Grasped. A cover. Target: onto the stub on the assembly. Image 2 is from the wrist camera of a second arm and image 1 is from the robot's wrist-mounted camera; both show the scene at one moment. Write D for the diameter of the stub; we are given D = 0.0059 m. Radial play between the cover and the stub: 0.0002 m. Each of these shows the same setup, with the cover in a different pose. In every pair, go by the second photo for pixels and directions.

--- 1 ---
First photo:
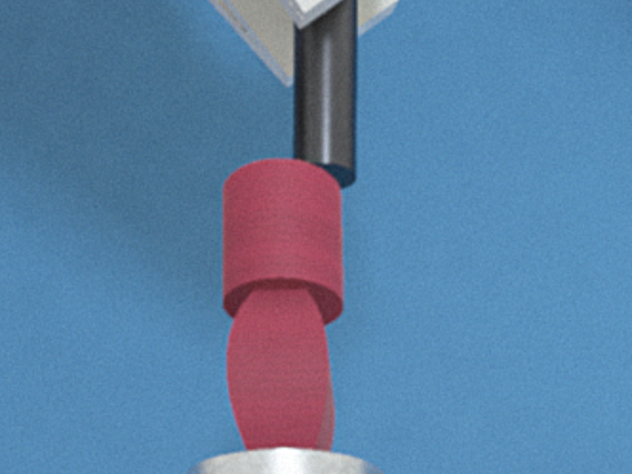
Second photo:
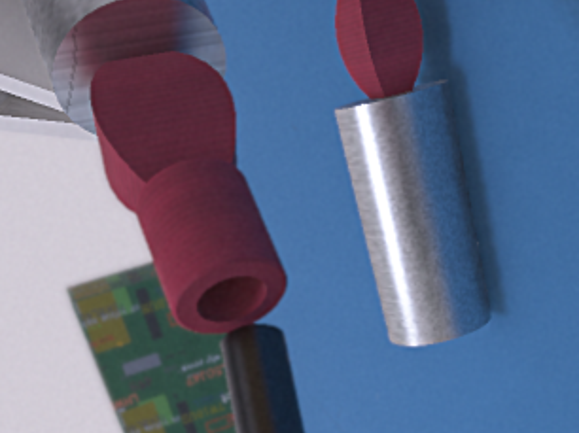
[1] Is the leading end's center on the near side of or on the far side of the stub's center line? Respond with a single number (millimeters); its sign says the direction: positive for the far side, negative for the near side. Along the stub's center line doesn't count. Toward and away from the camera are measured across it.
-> -3.8

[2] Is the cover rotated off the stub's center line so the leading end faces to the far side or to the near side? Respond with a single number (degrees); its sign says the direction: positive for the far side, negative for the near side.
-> -1
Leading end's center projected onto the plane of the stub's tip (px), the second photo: (236, 320)

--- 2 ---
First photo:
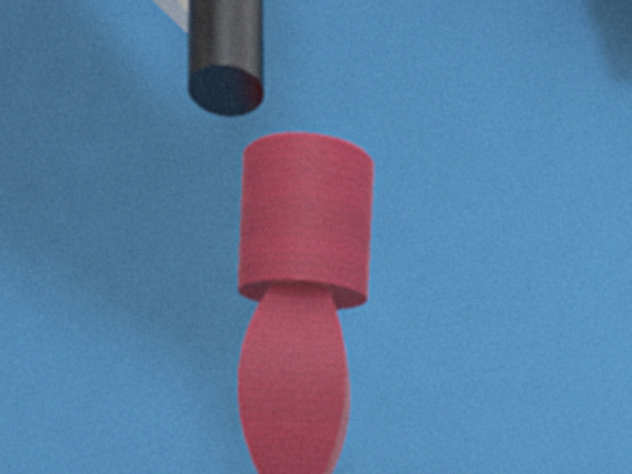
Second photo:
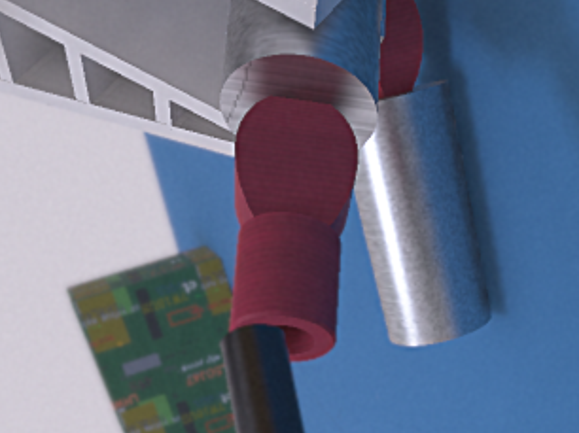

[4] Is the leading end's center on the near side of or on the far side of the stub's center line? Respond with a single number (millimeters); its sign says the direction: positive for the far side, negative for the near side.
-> 6.6

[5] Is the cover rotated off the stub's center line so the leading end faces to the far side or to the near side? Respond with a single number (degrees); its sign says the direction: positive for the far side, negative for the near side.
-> 3
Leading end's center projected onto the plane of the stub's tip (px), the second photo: (289, 369)

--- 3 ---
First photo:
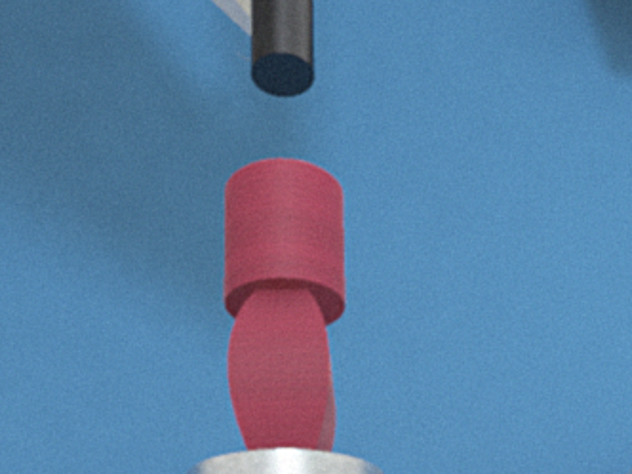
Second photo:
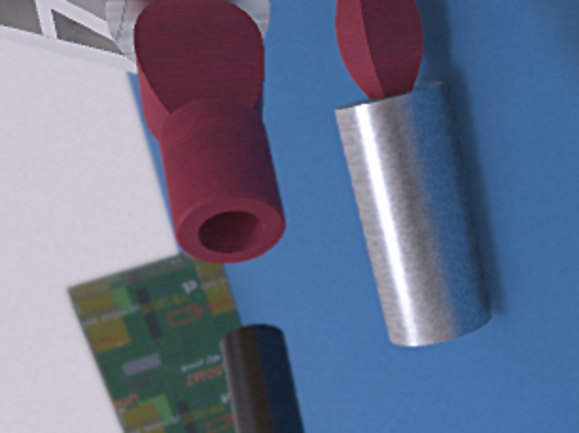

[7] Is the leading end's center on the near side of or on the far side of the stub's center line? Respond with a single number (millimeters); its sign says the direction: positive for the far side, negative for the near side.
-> 0.0

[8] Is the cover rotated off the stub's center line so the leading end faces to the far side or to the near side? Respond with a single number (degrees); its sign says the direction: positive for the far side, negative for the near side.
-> 0
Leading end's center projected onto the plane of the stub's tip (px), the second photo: (252, 341)

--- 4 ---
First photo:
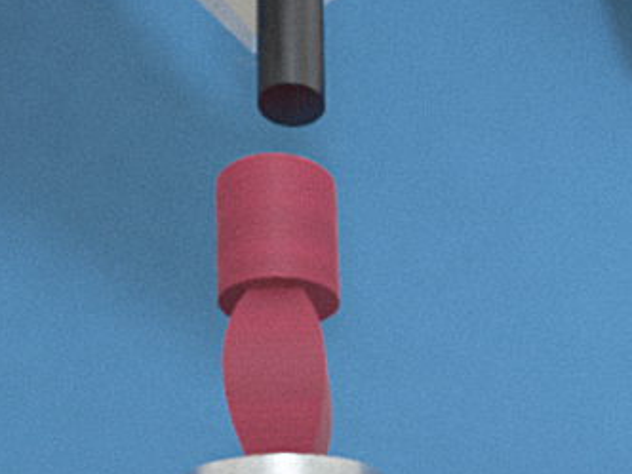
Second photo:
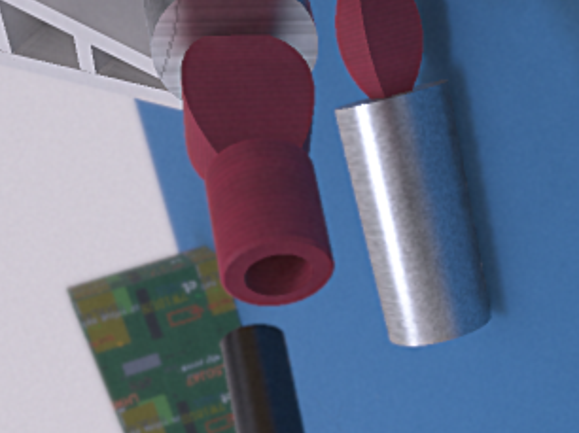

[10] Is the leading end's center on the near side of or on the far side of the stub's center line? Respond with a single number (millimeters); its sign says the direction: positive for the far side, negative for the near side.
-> -1.3

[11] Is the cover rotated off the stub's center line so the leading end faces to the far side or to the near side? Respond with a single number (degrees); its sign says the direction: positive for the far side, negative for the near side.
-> -1
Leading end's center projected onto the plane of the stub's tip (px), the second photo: (289, 327)
